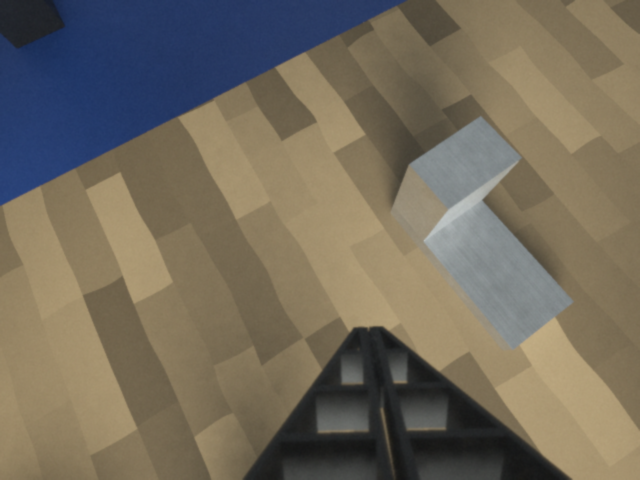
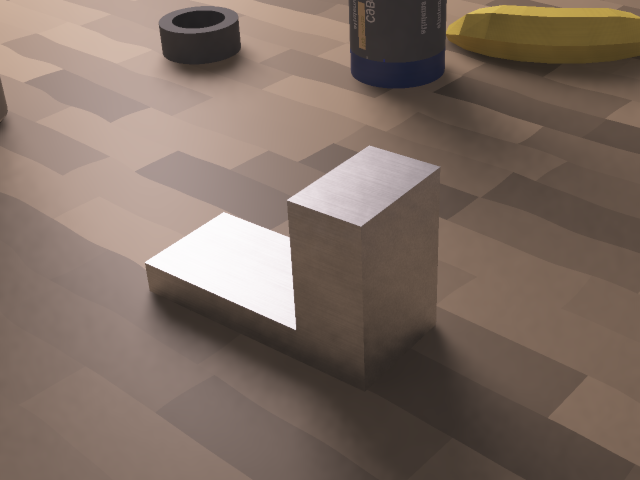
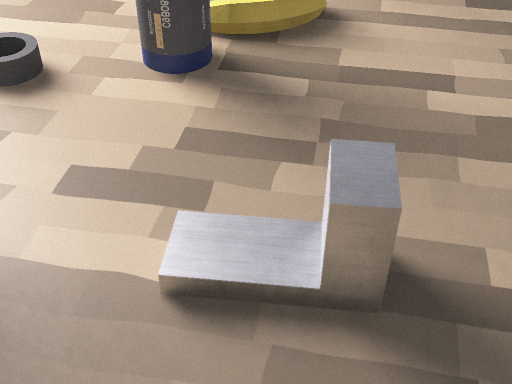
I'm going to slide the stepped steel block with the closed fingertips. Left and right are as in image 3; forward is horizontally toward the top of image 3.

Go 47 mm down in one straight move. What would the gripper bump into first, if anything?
Nothing
